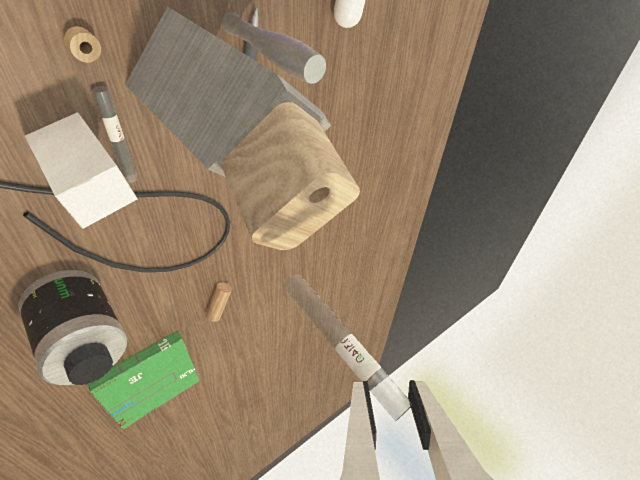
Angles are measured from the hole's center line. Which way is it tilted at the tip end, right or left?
left
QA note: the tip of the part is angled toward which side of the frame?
Left
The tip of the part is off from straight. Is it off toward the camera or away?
toward
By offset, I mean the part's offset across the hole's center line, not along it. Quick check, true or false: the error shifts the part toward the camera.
False
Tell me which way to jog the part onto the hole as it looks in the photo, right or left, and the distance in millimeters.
Right, 27.9 millimeters
